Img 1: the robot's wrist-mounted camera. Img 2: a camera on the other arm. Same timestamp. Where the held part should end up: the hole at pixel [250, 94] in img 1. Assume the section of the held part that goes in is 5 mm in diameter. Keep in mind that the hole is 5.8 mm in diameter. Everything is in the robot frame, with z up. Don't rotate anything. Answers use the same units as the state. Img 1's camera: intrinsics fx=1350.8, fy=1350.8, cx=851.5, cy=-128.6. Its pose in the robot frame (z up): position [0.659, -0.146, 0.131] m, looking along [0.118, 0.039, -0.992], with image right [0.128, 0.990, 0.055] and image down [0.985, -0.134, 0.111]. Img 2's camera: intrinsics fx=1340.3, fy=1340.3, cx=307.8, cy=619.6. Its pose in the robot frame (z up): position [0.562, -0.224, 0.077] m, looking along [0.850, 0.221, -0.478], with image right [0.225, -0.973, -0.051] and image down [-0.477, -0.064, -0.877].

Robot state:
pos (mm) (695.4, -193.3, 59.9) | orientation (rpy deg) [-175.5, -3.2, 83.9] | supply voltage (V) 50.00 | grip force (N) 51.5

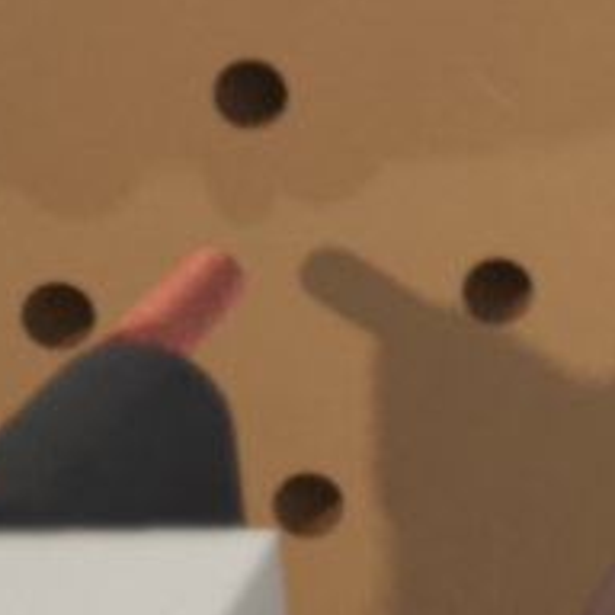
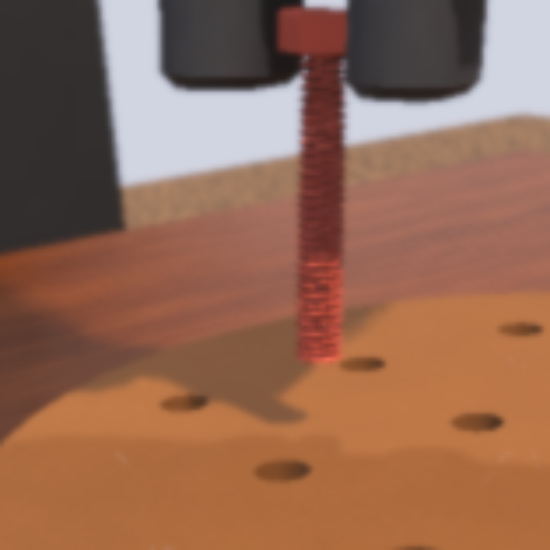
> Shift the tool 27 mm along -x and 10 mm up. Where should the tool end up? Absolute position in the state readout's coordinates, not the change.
(668.4, -193.3, 69.9)
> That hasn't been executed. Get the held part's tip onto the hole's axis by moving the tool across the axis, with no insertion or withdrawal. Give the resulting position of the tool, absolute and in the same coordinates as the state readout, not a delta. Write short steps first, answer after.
Now at (695.4, -193.3, 59.9)
Move by (-11.4, 1.6, 0.0)
x: 695.4 - 11.4 = 684.0
y: -193.3 + 1.6 = -191.7
z: 59.9 + 0.0 = 59.9
So: (684.0, -191.7, 59.9)
